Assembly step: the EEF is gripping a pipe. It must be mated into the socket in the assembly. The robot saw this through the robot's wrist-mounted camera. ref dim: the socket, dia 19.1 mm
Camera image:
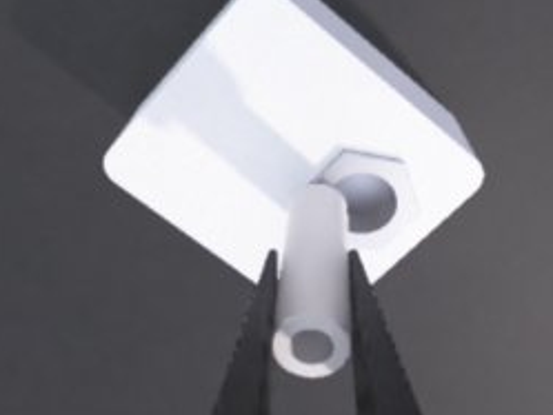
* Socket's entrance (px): [362, 203]
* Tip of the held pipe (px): [317, 209]
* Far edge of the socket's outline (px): [364, 234]
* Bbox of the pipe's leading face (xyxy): [288, 183, 346, 234]
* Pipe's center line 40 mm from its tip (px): [312, 316]
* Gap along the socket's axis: 0.4 mm
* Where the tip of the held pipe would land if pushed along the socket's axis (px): [317, 208]
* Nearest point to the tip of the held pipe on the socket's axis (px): [362, 204]
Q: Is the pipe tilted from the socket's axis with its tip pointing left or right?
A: Right
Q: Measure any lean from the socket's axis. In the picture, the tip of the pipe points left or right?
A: right
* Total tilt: 2°
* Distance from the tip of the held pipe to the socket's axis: 12.1 mm
